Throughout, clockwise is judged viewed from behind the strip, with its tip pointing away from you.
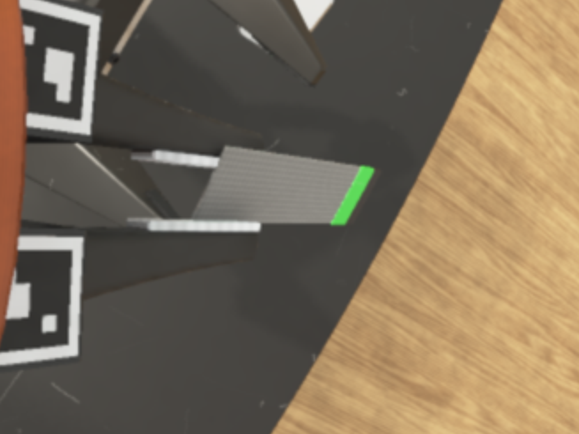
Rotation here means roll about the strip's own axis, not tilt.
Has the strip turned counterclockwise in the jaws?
No

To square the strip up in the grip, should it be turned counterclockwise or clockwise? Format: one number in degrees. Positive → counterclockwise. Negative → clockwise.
29
